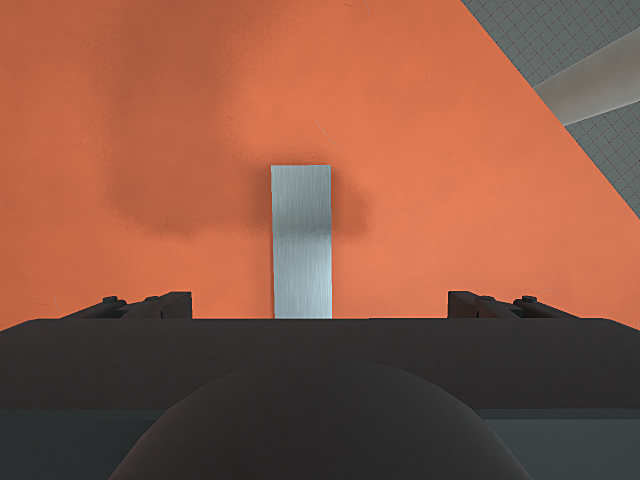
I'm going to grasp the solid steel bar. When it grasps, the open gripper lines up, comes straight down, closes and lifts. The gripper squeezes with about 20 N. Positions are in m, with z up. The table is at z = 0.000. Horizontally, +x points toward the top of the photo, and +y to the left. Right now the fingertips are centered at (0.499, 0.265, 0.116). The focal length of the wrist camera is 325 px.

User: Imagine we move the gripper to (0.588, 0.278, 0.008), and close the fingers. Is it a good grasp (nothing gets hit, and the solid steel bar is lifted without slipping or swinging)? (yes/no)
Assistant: no

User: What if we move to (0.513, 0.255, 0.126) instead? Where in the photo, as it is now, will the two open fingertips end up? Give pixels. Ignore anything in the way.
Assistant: (205, 290) and (483, 290)

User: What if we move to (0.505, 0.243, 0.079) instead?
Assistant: (259, 284) and (461, 283)
